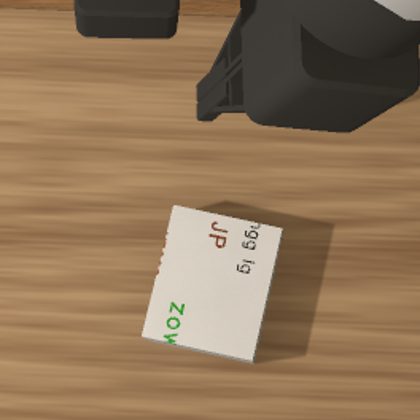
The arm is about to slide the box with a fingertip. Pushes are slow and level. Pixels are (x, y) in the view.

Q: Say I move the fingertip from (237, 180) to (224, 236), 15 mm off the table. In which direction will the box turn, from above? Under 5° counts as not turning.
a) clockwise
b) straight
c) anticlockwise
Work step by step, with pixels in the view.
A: In the view, it goes mostly down.
The center of mass is at (214, 284).
The push's line passes through the center of mass.
Pushing down, through the center of mass, slides it with almost no turn.
Answer: b
